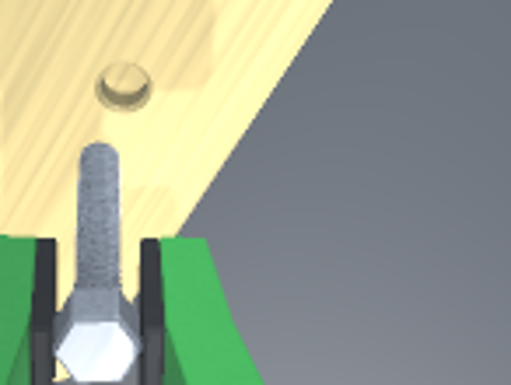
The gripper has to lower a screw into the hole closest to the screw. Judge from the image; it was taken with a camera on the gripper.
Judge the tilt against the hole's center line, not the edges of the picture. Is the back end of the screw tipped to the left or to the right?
right
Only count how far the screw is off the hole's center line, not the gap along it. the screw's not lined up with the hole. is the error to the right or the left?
to the left
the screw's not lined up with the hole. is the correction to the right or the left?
to the right
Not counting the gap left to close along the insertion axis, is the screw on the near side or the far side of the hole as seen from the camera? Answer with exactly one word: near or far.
far
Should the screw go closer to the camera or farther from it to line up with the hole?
Closer
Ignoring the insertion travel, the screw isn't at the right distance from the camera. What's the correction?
Bring it closer to the camera.
